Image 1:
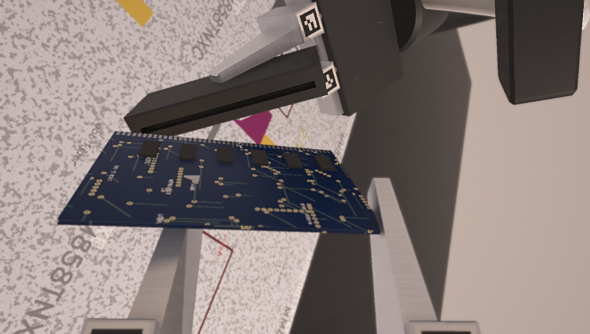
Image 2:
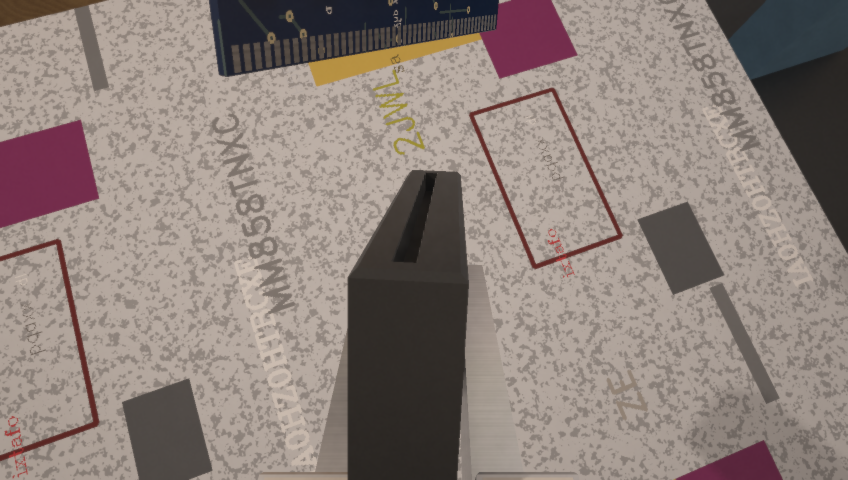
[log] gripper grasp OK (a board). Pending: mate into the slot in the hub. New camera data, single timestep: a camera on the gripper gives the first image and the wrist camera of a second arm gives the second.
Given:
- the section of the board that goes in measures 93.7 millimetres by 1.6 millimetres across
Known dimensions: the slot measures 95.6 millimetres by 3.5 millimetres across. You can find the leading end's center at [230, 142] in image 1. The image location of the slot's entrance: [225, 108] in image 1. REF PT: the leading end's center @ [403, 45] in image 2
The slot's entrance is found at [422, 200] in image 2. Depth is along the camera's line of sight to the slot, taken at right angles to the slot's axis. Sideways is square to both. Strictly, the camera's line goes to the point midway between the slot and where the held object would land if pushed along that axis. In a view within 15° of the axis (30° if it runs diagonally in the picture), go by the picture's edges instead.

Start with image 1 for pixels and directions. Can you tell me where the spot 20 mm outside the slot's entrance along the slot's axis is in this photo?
[218, 124]

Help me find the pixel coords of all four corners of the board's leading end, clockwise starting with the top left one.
[121, 131], [326, 149], [325, 152], [121, 134]

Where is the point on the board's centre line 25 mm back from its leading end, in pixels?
[233, 167]

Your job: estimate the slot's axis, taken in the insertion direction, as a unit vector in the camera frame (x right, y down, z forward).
[-0.01, -0.50, 0.86]

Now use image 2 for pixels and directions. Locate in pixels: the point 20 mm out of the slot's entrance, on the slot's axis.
[425, 112]

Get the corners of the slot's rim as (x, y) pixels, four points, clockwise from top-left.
[425, 172], [436, 173], [416, 261], [393, 260]

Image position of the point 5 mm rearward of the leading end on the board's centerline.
[403, 19]

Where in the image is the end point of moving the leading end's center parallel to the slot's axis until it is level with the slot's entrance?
[399, 205]

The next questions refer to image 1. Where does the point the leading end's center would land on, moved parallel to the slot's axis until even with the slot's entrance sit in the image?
[240, 114]

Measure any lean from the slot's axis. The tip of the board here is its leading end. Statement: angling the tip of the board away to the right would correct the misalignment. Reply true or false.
true

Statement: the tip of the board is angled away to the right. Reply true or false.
false

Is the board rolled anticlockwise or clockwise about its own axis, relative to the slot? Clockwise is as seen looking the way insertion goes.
clockwise

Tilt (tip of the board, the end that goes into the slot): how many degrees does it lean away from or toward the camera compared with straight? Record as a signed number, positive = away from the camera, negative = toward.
8°

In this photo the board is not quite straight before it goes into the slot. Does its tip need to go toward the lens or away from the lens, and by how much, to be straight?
Toward the lens, 8°

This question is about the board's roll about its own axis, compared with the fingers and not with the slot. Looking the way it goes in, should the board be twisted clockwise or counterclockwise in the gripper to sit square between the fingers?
It should be twisted counterclockwise in the gripper.

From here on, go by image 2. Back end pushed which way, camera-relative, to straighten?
Away from the camera.

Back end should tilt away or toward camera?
away
